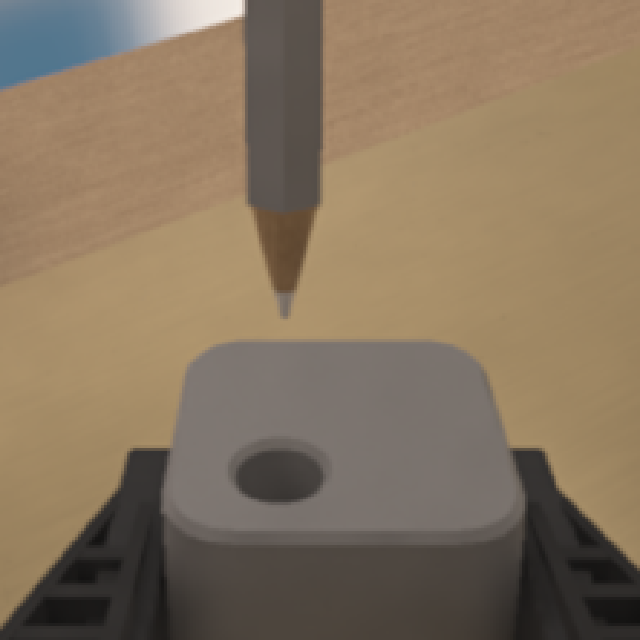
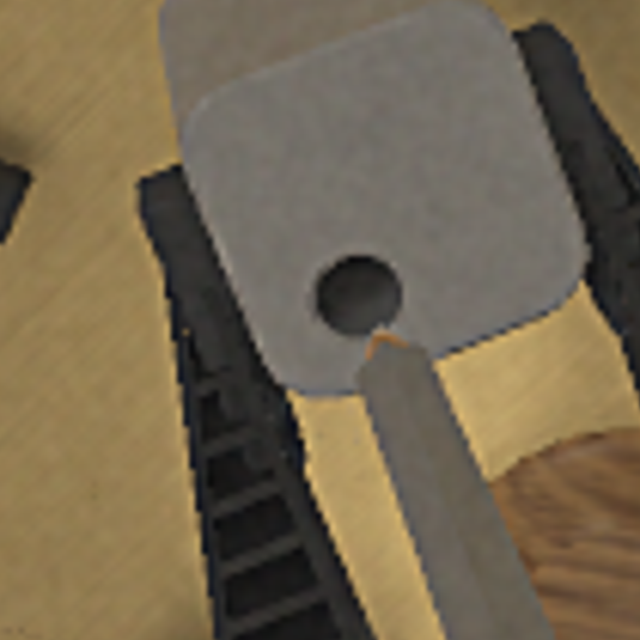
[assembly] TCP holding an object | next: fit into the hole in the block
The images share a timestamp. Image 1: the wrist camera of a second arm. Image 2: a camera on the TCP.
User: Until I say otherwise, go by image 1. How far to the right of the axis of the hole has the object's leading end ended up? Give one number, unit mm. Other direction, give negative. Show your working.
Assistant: Leading end at (284, 316), hole at (279, 469)
Gap along the axis ≈ 14.8 mm
Pushed straight in, it lands at (285, 455)
Its miss has a component of 5.6 px to the right
Scale that way ≈ 10.68 px/mm
Offset = 5.6 / 10.68 = 0.5 mm
Final answer: 0.5
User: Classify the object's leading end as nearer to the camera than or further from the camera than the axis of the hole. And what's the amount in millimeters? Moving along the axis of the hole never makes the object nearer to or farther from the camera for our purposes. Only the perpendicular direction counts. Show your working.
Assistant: Image 1: leading end at (284, 316), hole at (279, 469)
Image 2: leading end at (378, 331), hole at (360, 299)
Let g be the gap along the axis, d the offset away from image 1's camera, and s the offset to the right in image 1
s ≈ 0.5 mm
In image 1 it looks 13.1 mm out along the axis: 0.8 g + 0.6 d = 13.1
In image 2 it looks 3.2 mm out along the axis: 0.35 g - 0.94 d - 0.03 s = 3.2
Solving: g = 14.8 mm, d = 2.1 mm
Final answer: Further, 2.1 mm
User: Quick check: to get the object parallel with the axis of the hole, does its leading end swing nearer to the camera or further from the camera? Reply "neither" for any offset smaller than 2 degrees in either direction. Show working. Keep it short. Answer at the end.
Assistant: If it were straight, the object would be seen about 61° from end-on
It's seen about 60° from end-on
Its tail end leans 61 - 60 = 1° nearer to the camera, so its leading end points further from the camera
Final answer: neither
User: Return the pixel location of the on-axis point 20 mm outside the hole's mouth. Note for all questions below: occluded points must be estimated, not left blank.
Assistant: (278, 275)
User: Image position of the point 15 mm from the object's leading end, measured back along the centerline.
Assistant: (284, 162)
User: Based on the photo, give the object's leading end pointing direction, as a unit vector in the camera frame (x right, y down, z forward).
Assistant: [0.00, 0.95, 0.31]
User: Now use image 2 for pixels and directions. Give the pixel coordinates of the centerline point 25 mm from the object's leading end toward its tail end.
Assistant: (422, 442)
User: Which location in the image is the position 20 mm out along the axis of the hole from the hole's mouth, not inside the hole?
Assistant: (389, 375)
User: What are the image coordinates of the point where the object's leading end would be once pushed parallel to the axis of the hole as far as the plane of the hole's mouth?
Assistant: (357, 278)
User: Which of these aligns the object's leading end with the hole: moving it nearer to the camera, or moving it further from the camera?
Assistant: Further
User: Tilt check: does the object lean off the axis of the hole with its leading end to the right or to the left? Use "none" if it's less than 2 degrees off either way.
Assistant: none
